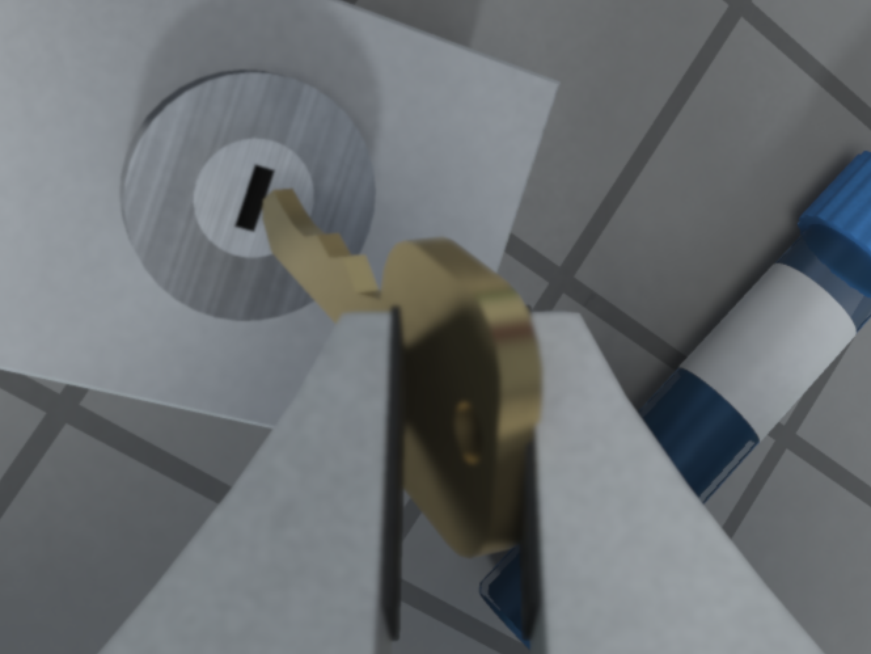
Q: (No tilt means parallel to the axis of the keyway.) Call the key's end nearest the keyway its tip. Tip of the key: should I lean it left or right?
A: Right.

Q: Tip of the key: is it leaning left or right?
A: Left.

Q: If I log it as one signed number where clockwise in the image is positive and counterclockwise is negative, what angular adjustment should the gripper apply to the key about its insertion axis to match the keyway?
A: 19.6°

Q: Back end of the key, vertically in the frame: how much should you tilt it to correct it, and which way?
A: 9.7°, up

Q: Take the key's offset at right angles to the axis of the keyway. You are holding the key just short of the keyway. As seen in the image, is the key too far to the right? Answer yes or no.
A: Yes
